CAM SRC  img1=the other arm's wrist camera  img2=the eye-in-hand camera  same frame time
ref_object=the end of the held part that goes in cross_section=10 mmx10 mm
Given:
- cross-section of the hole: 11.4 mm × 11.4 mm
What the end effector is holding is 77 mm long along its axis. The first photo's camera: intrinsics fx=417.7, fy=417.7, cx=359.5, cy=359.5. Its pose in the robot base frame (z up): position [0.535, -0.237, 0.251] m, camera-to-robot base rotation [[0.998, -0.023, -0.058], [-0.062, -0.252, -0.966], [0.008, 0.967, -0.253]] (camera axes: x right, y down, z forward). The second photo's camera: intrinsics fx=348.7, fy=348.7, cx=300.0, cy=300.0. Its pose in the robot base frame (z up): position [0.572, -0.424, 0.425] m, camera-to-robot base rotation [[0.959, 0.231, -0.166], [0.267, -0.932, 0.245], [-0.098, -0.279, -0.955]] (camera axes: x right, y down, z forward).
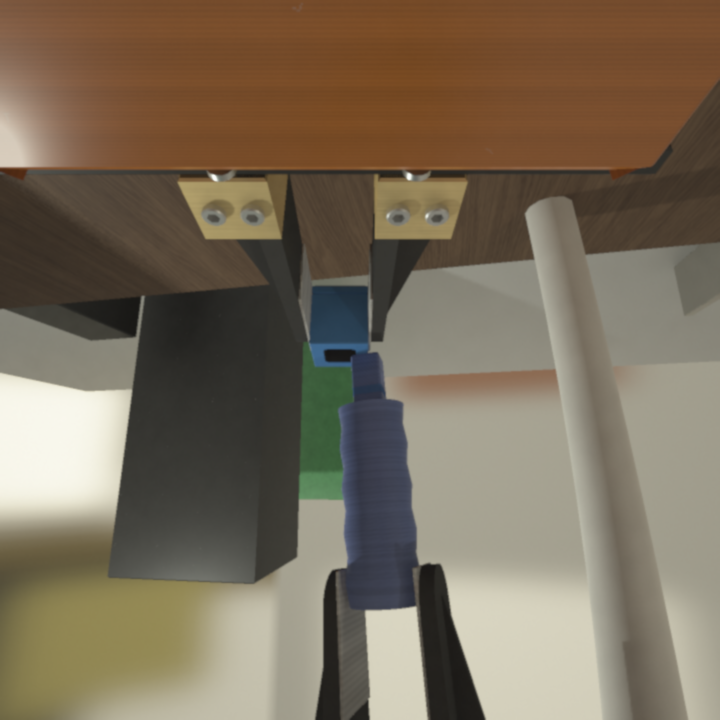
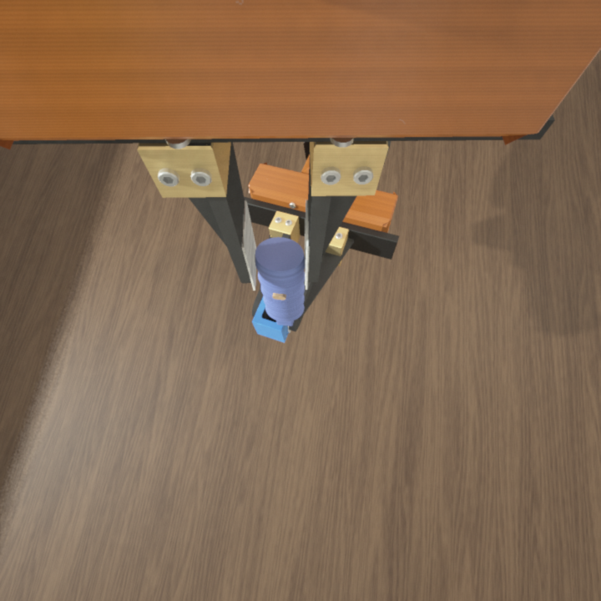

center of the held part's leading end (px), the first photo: (367, 358)
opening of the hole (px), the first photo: (340, 356)
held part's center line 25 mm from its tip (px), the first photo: (372, 426)
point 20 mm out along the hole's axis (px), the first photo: (339, 409)
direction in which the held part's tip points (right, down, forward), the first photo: [-0.06, -0.91, 0.40]
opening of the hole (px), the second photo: (272, 312)
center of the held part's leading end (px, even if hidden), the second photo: (285, 318)
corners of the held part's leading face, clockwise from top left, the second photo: (279, 310), (294, 312), (292, 326), (277, 324)
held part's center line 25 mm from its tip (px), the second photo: (284, 302)
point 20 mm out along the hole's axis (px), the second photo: (268, 299)
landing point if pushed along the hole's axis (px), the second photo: (285, 318)
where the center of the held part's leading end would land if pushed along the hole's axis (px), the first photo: (367, 357)
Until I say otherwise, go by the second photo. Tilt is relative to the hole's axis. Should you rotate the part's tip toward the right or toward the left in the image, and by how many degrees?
Toward the right, 2.7°
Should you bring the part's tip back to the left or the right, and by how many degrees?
The right, 2.7°
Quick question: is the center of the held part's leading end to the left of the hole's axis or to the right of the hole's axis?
right
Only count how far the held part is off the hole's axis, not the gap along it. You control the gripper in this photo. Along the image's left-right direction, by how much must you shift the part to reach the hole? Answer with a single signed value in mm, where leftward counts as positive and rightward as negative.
+7.2 mm
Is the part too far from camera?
No
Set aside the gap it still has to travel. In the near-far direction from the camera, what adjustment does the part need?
Move it farther from the camera.
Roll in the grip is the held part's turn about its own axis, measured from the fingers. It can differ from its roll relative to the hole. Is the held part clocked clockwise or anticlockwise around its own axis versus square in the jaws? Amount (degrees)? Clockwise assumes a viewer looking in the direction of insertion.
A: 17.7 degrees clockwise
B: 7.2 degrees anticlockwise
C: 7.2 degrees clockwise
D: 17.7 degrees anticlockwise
C
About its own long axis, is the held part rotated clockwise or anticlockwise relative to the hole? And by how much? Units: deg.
13.5 degrees anticlockwise
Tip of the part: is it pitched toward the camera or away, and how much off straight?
Away, 2.3°
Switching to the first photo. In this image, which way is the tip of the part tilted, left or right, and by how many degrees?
Left, 3.5 degrees
